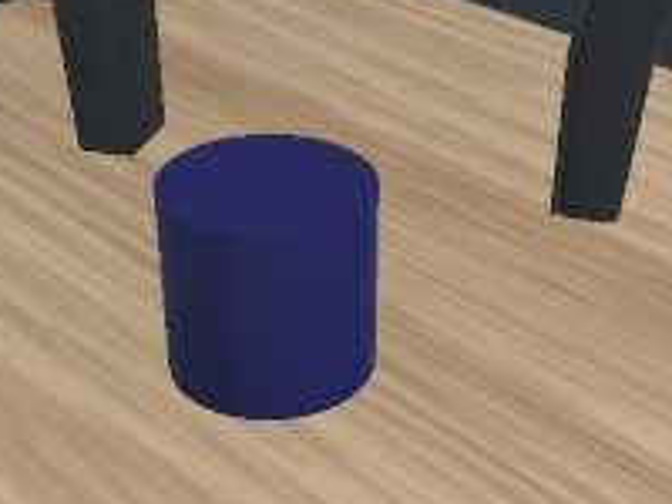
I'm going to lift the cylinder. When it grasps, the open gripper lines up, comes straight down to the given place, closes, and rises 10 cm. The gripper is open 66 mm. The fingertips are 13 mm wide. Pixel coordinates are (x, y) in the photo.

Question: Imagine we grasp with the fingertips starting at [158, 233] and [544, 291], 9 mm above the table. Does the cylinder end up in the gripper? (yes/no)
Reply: no
